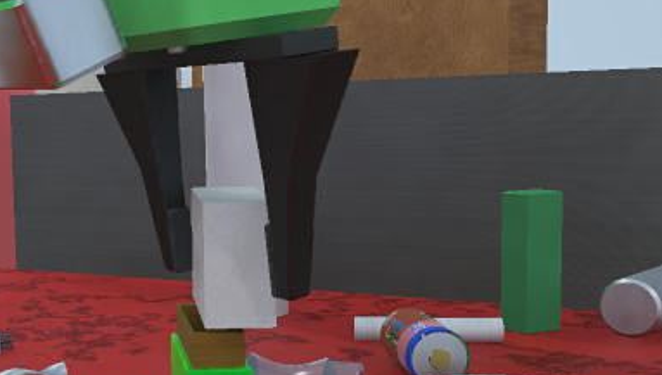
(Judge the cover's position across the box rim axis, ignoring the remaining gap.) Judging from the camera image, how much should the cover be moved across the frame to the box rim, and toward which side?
6.7 mm toward the left

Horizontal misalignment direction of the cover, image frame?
right

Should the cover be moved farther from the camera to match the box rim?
Yes
